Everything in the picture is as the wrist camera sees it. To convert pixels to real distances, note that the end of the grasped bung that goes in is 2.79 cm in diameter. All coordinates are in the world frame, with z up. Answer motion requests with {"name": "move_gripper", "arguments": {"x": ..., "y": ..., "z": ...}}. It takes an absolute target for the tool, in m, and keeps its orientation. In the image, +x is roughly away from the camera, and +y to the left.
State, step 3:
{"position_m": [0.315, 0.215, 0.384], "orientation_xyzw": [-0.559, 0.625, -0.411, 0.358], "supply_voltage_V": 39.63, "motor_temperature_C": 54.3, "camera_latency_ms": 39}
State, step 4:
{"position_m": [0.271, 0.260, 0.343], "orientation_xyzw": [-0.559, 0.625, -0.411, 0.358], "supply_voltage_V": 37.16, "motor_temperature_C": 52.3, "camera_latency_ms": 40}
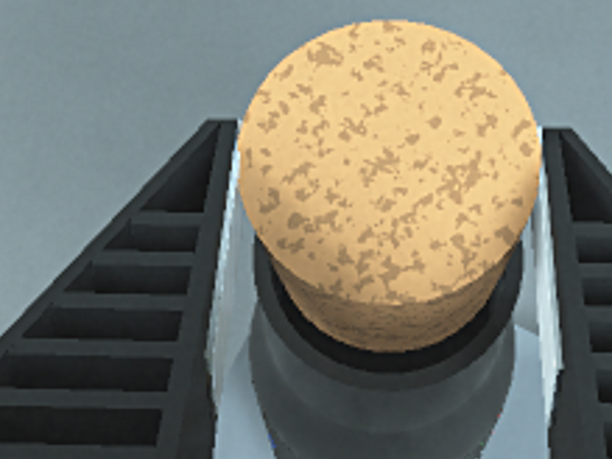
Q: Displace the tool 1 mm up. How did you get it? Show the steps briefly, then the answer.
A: Now at [0.271, 0.260, 0.343]
Move by [0.000, 0.000, 0.001]
x: 0.271 + 0.000 = 0.271
y: 0.260 + 0.000 = 0.260
z: 0.343 + 0.001 = 0.344
Final answer: {"name": "move_gripper", "arguments": {"x": 0.271, "y": 0.260, "z": 0.344}}

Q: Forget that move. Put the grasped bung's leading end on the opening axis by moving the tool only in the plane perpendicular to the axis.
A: {"name": "move_gripper", "arguments": {"x": 0.272, "y": 0.260, "z": 0.343}}
